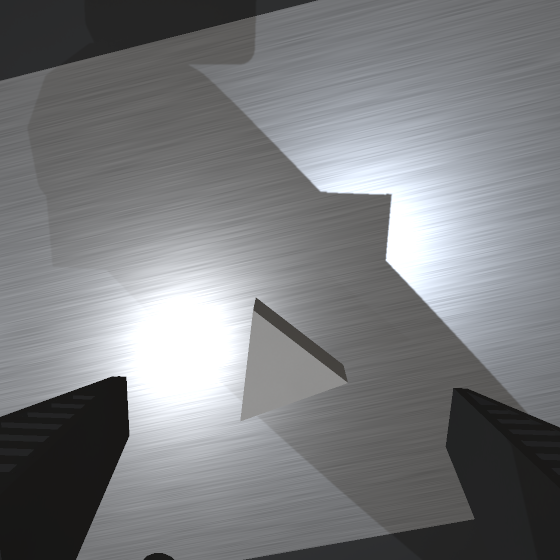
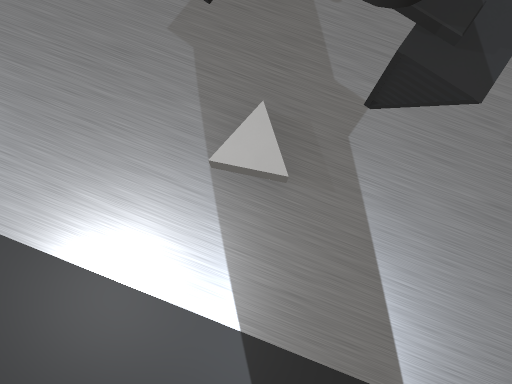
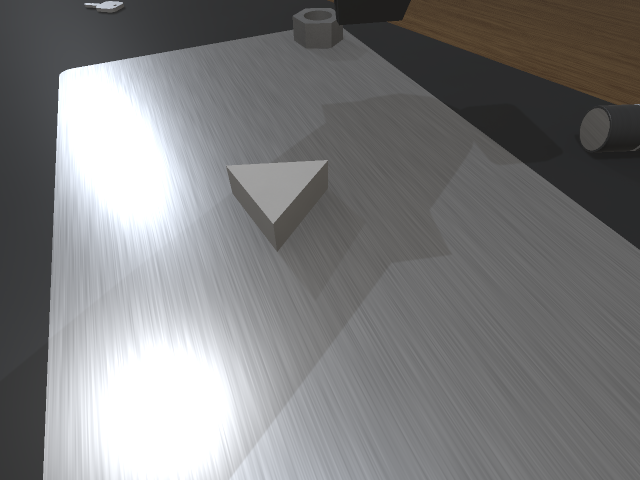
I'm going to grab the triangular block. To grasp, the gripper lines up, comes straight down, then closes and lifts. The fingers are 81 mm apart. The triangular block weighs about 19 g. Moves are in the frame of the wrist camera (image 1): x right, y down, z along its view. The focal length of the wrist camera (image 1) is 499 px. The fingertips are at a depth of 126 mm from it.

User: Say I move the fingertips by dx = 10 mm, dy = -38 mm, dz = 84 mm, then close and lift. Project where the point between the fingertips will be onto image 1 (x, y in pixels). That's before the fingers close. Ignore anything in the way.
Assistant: (309, 268)

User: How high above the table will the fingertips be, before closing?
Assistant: 10 mm

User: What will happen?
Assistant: The fingers miss it, and close on air.
